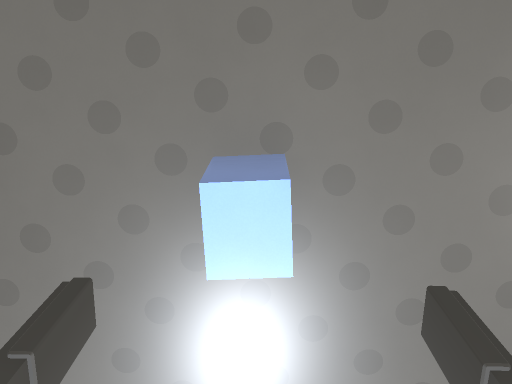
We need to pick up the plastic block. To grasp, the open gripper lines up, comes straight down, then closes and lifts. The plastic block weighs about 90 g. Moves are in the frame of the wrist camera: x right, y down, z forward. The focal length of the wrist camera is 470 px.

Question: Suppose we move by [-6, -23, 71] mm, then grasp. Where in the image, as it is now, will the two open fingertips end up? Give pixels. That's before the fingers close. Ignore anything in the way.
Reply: [136, 214] and [354, 219]

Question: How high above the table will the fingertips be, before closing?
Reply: 50 mm

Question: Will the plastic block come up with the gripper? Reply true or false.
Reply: true
